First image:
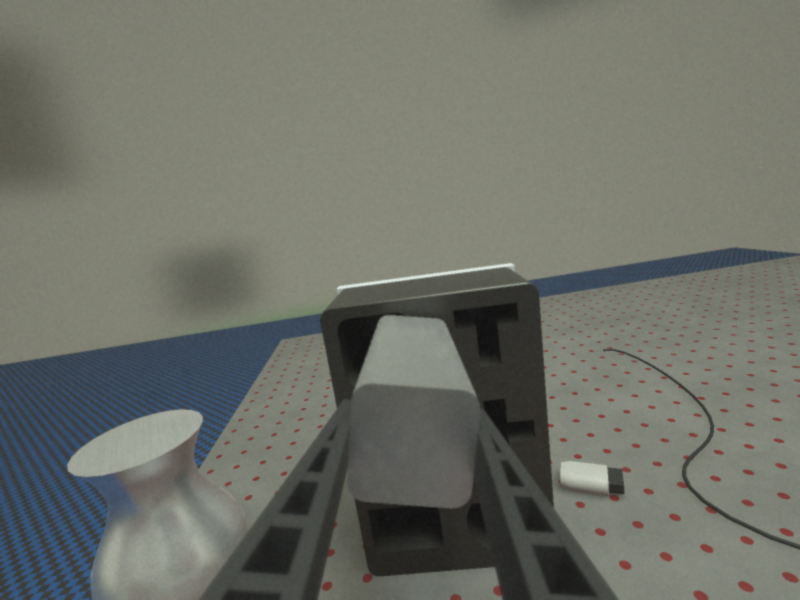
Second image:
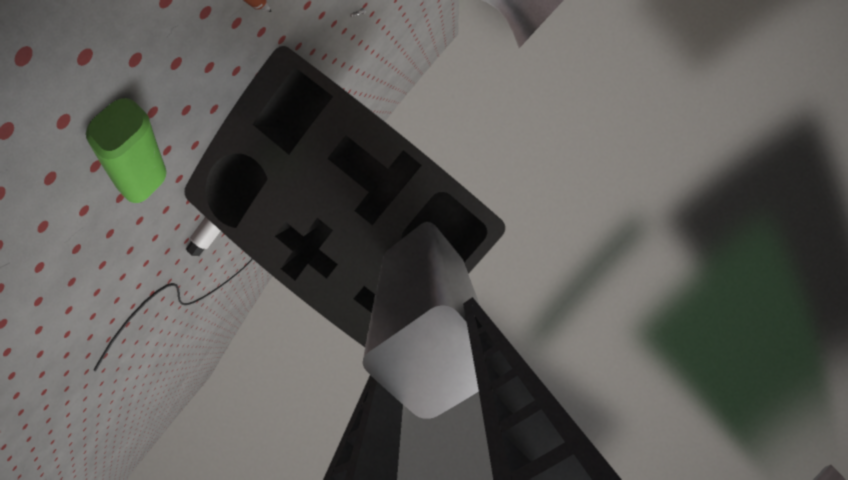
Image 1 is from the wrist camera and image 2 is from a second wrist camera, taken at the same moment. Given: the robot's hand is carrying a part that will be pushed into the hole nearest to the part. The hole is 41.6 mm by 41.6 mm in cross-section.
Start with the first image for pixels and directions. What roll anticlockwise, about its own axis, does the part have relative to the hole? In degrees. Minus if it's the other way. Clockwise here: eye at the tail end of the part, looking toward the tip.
-11.9
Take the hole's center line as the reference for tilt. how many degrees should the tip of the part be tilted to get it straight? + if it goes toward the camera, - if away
+4.6°
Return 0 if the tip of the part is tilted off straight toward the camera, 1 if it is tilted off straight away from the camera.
1
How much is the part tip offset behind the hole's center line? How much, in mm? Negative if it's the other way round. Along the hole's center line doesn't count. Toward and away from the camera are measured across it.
-5.5
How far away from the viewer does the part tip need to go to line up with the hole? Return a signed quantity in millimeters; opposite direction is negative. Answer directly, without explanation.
5.5
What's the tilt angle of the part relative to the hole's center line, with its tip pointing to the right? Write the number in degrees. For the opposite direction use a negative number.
-0.5
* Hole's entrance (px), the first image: [376, 350]
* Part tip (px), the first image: [410, 350]
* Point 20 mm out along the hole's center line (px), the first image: [373, 363]
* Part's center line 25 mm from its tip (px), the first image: [410, 364]
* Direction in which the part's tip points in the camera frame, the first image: [0.02, -0.15, 0.99]
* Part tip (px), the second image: [423, 261]
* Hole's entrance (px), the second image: [444, 235]
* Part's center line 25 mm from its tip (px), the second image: [425, 277]
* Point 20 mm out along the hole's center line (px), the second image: [446, 242]
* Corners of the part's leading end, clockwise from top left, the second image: [378, 257], [429, 218], [467, 265], [418, 301]
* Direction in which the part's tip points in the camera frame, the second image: [-0.03, -0.28, 0.96]
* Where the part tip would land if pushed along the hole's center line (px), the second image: [423, 258]
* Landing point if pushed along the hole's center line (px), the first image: [410, 346]
